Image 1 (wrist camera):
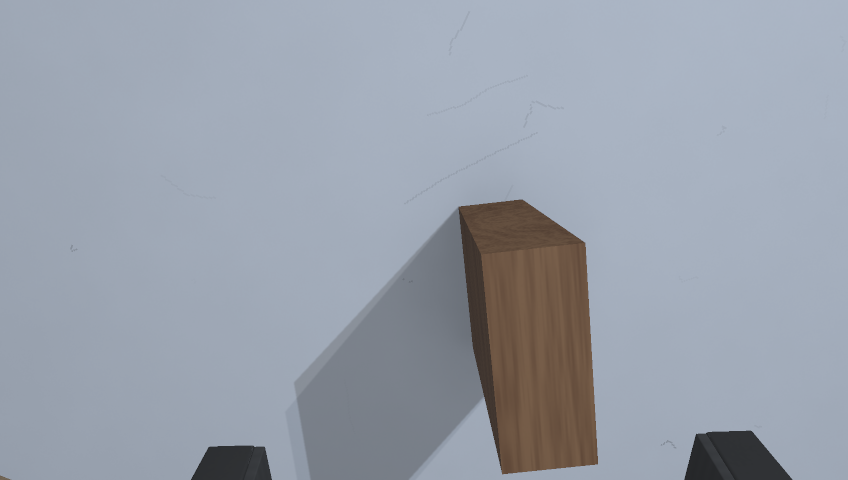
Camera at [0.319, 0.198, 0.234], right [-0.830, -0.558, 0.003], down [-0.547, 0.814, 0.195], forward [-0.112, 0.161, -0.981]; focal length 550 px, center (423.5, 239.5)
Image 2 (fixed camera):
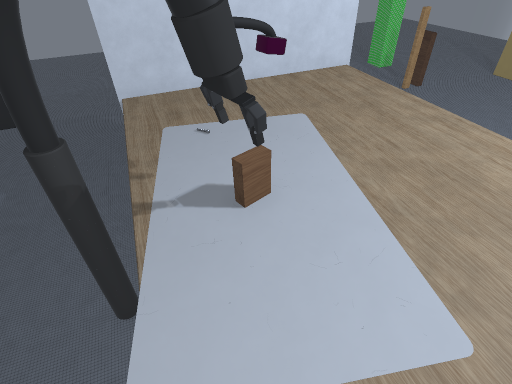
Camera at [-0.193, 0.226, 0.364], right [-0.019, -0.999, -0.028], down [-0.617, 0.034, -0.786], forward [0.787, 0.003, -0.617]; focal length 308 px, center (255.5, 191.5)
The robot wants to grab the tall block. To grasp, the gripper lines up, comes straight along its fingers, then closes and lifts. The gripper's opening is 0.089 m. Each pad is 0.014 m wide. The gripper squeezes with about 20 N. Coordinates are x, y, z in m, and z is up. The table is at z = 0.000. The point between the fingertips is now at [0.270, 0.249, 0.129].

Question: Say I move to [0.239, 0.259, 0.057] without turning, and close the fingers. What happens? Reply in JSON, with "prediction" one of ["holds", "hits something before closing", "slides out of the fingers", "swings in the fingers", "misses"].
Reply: {"prediction": "holds"}

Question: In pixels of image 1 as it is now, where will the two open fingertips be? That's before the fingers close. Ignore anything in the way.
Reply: [389, 411] and [644, 403]

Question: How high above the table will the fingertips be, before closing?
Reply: 0.057 m

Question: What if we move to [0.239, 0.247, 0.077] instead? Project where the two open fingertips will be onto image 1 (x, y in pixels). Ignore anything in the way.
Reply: [404, 414] and [691, 406]
